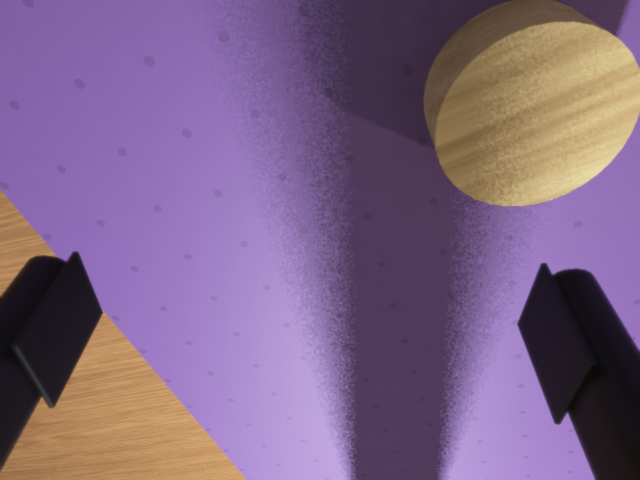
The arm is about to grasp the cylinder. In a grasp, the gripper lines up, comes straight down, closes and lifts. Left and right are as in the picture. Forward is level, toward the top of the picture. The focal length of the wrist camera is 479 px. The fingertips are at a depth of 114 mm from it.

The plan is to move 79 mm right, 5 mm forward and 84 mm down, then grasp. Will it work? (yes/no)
yes
